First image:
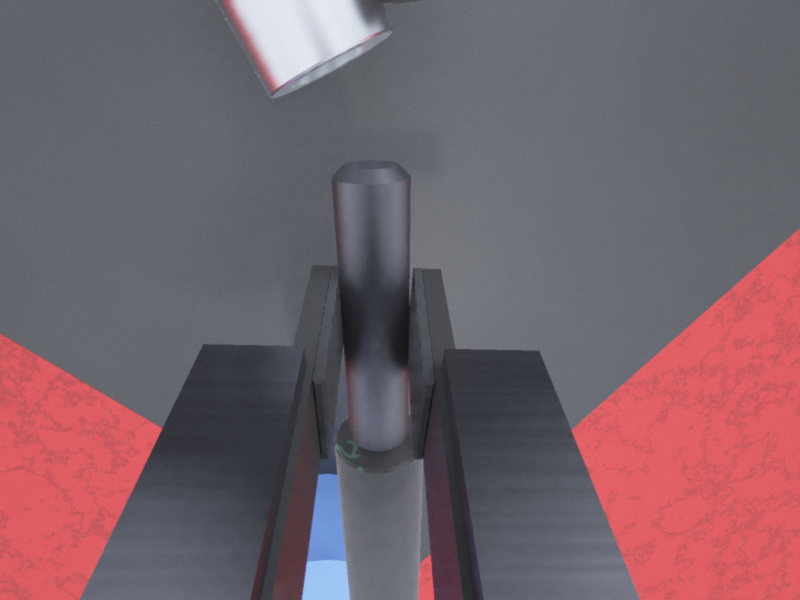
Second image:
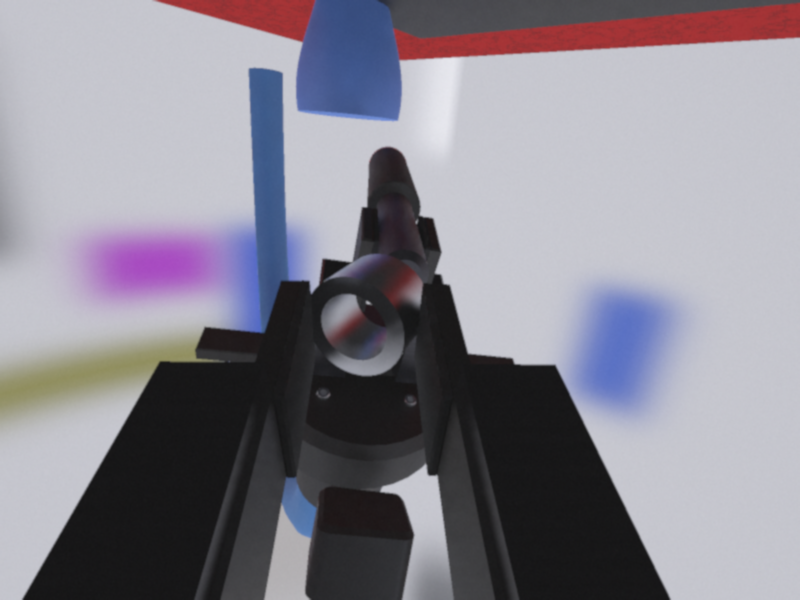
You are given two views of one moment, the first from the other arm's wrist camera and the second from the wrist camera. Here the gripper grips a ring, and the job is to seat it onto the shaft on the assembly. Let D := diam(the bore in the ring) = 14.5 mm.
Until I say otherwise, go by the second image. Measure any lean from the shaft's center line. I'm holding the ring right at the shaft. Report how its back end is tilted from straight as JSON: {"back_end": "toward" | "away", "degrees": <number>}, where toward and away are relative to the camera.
{"back_end": "toward", "degrees": 7}

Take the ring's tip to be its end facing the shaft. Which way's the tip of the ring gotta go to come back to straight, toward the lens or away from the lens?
Toward

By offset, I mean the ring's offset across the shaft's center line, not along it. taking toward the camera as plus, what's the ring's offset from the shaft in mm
+2.0 mm

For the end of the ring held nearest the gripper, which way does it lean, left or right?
left

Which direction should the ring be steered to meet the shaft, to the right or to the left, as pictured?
It should be steered to the right.

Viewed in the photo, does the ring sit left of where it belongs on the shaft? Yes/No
Yes
